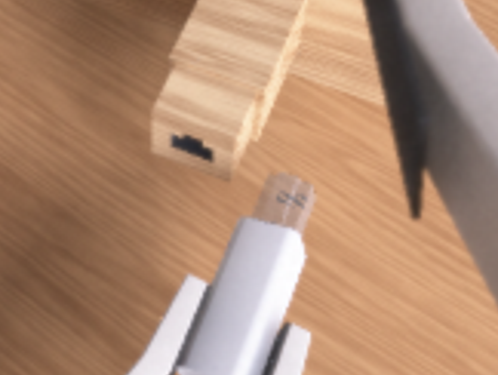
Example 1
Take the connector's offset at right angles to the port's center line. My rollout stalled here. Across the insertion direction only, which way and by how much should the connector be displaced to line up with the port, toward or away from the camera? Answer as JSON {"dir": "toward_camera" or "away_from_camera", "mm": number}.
{"dir": "away_from_camera", "mm": 5.0}
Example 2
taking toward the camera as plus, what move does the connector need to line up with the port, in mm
-5.0 mm
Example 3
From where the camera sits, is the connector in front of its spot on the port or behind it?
in front
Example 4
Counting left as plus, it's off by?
-27.3 mm
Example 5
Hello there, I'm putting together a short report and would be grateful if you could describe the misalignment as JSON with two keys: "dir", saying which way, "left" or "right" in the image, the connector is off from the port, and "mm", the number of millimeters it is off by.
{"dir": "right", "mm": 27.3}
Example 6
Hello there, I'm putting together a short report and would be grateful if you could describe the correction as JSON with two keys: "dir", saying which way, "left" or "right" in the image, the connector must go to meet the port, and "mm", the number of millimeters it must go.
{"dir": "left", "mm": 27.3}
